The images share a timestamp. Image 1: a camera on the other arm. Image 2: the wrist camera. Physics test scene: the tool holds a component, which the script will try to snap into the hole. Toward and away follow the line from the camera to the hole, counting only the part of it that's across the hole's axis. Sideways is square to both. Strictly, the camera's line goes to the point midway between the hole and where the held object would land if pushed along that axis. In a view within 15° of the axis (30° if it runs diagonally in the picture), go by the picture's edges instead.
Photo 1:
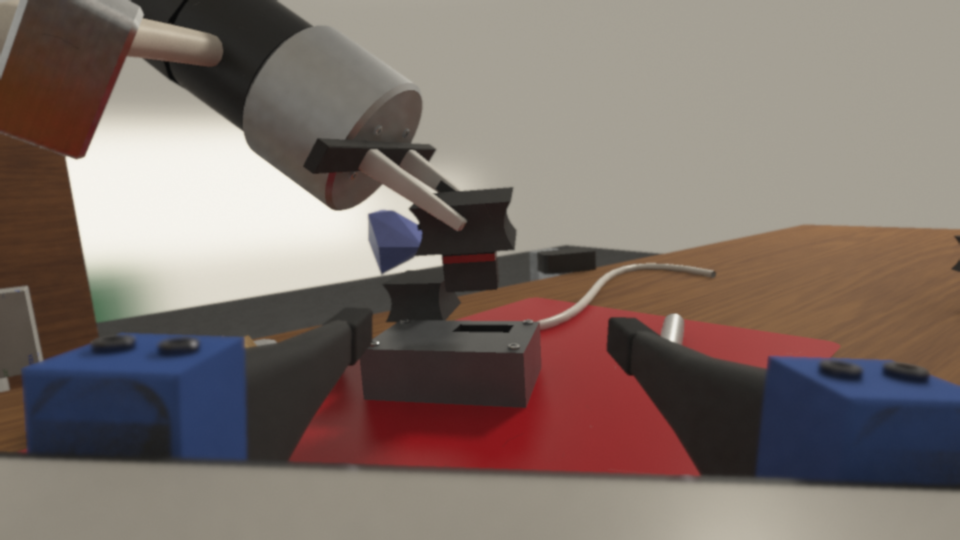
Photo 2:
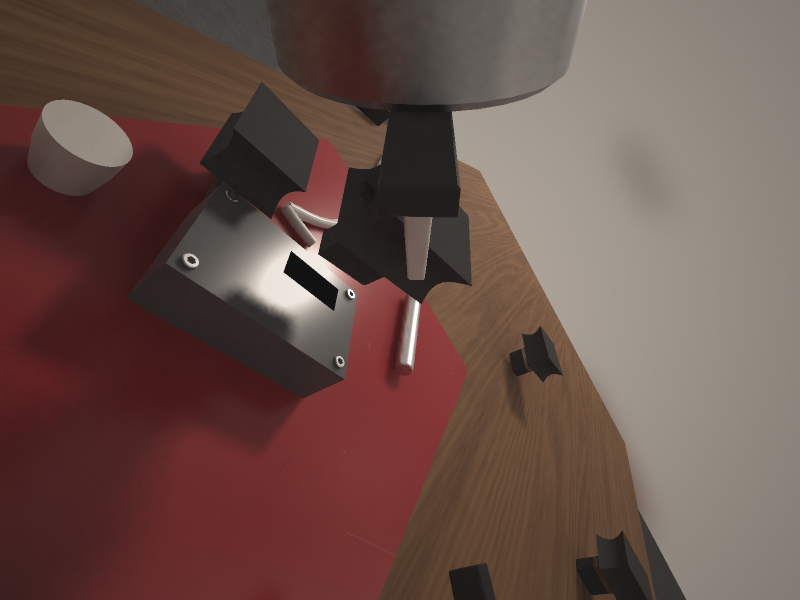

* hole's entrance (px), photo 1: [483, 328]
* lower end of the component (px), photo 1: [473, 287]
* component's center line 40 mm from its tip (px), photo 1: [465, 211]
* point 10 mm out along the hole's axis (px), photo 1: [482, 309]
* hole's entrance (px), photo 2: [312, 281]
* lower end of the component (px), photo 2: [343, 260]
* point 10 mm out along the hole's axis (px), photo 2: [328, 271]
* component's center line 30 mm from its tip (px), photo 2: [398, 232]
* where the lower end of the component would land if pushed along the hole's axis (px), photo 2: [306, 284]
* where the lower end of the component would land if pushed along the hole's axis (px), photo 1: [475, 330]

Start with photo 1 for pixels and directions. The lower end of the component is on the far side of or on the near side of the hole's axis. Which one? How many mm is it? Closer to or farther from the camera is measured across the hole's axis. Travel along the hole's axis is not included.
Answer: near side, 3.5 mm

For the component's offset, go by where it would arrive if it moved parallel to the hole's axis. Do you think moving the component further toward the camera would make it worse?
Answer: Yes

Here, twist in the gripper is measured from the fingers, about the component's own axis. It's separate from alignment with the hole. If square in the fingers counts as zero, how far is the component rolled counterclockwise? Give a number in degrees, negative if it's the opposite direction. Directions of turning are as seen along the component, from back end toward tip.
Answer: 8

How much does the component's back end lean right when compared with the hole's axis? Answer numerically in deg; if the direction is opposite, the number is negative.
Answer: -2

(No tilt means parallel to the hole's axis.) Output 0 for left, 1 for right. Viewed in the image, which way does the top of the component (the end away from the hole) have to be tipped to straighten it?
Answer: 1

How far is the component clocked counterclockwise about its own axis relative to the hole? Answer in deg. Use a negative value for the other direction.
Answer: 8

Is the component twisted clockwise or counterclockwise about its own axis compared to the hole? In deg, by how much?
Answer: counterclockwise, 8°

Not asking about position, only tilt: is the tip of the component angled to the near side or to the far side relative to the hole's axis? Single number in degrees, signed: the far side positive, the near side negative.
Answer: 9

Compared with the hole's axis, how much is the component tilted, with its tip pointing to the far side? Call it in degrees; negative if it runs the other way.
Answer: 9
